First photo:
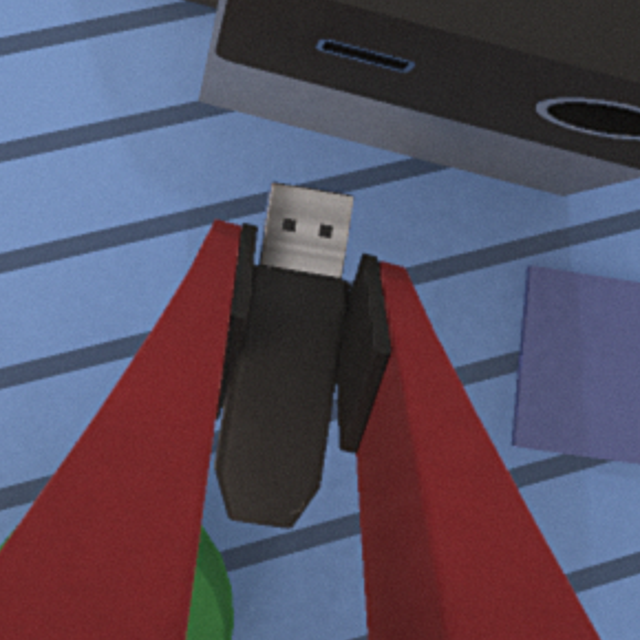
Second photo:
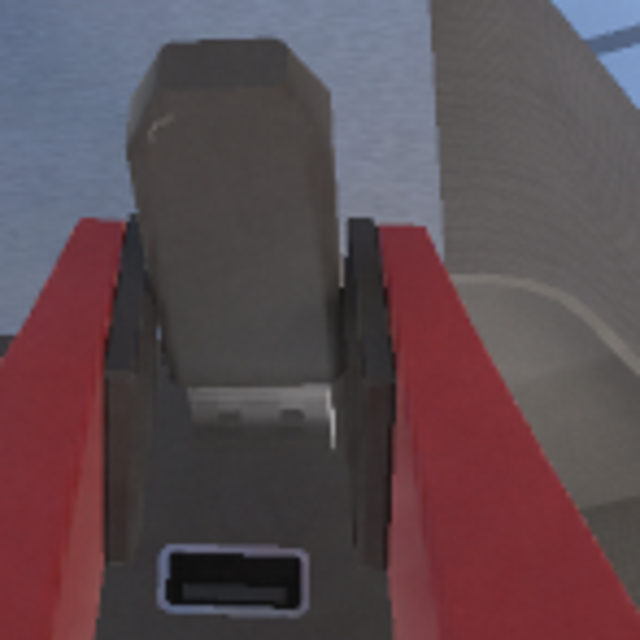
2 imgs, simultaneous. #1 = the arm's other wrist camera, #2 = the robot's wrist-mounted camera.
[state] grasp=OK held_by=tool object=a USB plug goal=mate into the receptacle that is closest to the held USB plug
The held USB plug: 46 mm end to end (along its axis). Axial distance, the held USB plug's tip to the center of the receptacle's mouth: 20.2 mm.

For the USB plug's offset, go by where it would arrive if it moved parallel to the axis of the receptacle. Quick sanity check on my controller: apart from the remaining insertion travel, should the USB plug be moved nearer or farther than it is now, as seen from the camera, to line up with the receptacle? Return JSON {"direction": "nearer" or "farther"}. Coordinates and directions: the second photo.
{"direction": "nearer"}
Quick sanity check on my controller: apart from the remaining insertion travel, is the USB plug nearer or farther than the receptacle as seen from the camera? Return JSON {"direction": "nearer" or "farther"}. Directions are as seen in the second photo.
{"direction": "farther"}
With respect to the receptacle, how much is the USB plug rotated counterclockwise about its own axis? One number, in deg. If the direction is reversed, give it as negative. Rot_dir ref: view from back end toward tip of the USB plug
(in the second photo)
1
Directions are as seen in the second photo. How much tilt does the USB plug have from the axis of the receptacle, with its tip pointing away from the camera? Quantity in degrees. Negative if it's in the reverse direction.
-4
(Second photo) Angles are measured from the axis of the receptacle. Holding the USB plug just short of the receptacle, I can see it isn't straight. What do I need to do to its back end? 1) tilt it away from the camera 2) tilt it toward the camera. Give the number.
2
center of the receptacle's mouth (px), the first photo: (365, 55)
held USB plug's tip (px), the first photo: (311, 189)
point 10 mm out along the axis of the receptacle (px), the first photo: (350, 121)
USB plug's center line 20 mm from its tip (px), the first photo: (289, 328)
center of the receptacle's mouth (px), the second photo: (234, 580)
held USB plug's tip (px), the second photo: (265, 429)
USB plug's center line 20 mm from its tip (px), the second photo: (249, 291)
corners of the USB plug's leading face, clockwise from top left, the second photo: (198, 408), (334, 406), (335, 451), (196, 453)
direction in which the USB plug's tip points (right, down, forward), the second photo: [0.09, 0.73, 0.67]
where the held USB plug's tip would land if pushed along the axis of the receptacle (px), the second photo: (262, 533)
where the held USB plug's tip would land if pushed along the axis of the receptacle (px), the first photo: (342, 58)
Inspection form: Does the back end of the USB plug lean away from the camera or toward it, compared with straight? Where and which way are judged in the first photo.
The back end leans 4° away from the camera.
